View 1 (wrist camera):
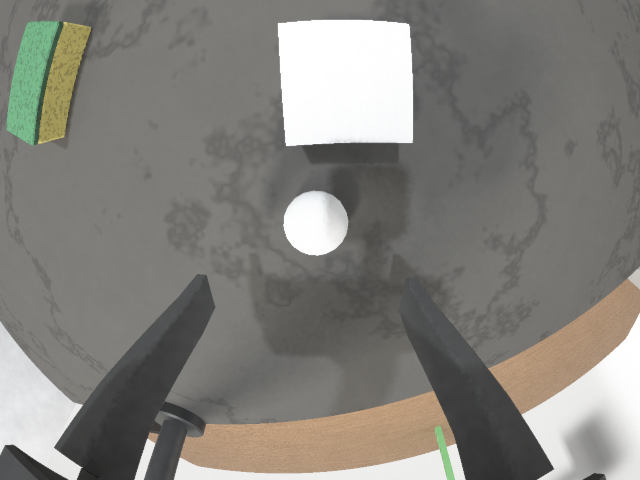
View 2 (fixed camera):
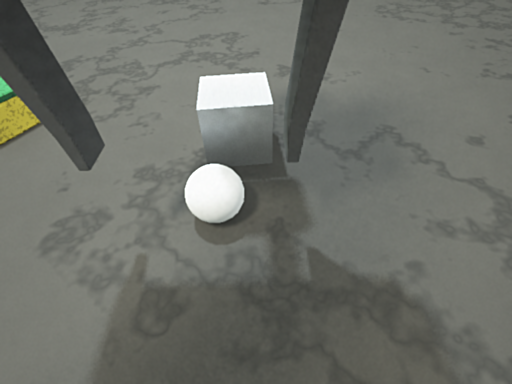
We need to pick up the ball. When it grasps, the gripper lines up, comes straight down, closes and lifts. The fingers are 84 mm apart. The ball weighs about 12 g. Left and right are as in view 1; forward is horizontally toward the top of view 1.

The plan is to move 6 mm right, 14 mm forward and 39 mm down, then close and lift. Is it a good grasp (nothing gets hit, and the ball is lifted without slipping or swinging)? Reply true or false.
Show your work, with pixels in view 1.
Open fingertips: [241, 227] and [397, 229]
Their height above the table: 20 mm
Way in: clear.
The fingers overlap it by 14 mm from their tips.
Width at the pads: 32 mm
Once gripped, the pads press on it about 10° from head-on.
Weight: about 12 g
Center of mass: [315, 223], 2 mm horizontally from the middle of where it's gripped
The pads can hold that.
Answer: true

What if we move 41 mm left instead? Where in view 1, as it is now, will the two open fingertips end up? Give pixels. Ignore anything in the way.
[140, 286] and [307, 297]

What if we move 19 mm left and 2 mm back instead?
[176, 292] and [359, 300]
